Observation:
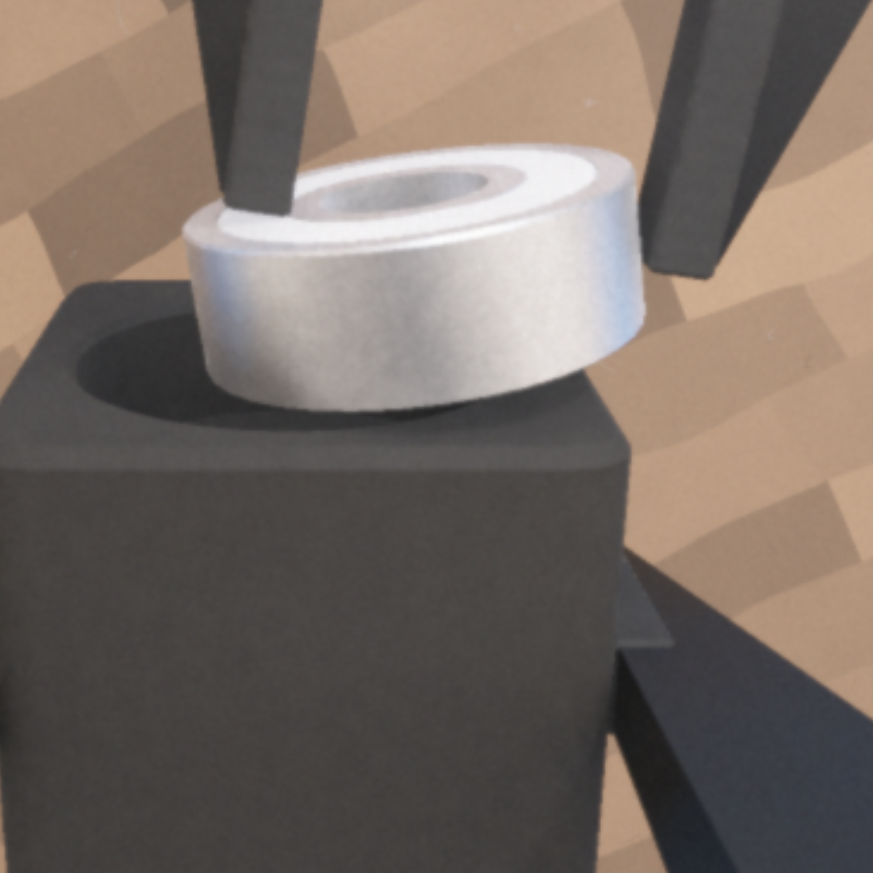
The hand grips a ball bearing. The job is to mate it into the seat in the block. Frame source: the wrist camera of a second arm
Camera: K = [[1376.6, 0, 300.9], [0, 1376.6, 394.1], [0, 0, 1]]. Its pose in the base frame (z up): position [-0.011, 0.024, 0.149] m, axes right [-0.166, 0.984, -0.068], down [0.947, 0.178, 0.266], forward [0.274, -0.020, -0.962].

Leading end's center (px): (421, 331)
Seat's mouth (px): (291, 352)
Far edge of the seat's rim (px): (300, 297)
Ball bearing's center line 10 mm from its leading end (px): (406, 218)
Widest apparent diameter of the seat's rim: 433 px
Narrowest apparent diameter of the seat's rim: 130 px
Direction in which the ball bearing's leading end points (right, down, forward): [0.15, 0.93, 0.32]
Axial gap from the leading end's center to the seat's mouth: 3.0 mm
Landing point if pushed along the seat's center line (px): (420, 363)
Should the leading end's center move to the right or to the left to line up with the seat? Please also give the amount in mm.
Left, 11.4 mm
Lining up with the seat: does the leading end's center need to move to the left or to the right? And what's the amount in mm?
Left, 11.4 mm
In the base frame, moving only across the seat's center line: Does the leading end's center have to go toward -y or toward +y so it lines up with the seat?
-y
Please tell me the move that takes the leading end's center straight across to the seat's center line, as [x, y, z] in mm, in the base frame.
[1.7, -11.3, -2.5]
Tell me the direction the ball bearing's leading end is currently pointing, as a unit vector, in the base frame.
[0.95, 0.31, -0.07]
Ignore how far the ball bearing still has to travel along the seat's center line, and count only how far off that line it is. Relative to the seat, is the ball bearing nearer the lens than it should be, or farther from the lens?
Nearer
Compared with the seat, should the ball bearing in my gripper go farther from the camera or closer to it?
It should go farther from the camera.
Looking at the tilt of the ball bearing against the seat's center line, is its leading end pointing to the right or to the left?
Right
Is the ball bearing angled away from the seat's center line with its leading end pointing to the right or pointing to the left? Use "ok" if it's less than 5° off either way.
Right
